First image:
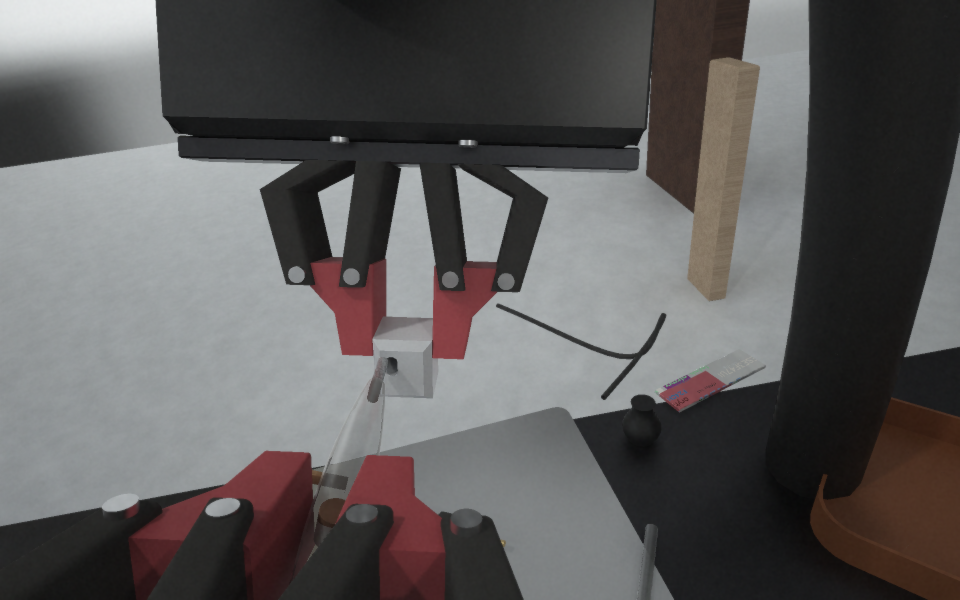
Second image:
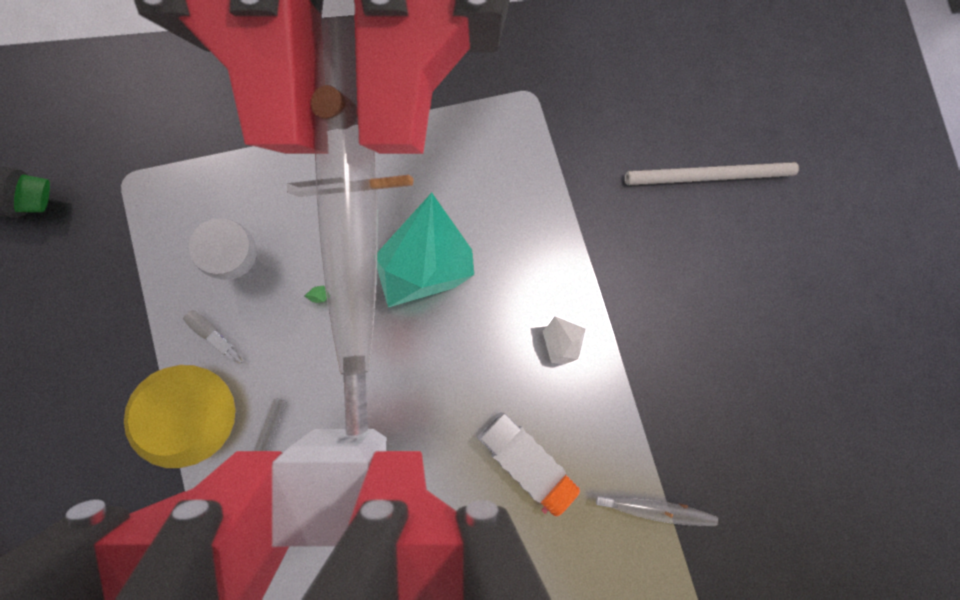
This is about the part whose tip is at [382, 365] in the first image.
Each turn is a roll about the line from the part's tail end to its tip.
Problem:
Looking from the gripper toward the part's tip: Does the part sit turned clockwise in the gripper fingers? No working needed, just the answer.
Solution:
Yes
